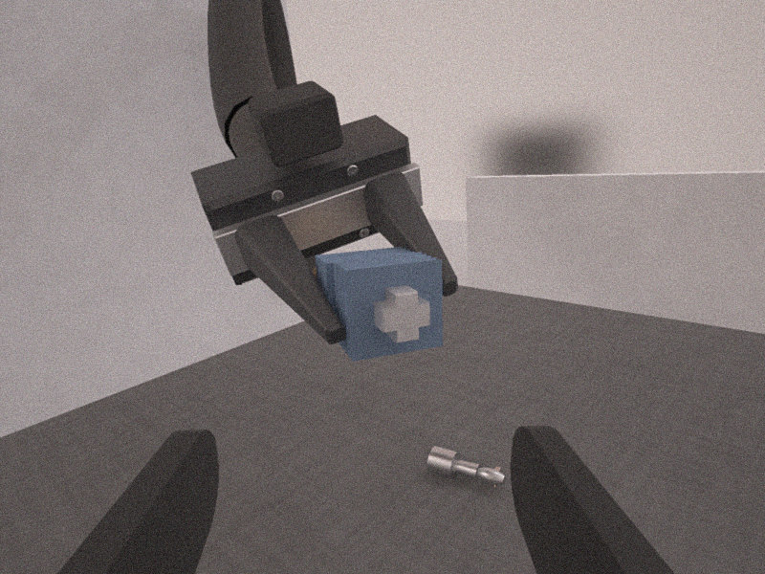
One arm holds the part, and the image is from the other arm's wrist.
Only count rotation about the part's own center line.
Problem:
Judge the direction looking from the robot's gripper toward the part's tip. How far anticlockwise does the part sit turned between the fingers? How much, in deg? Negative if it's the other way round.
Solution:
15
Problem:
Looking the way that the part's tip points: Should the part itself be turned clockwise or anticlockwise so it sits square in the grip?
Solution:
clockwise
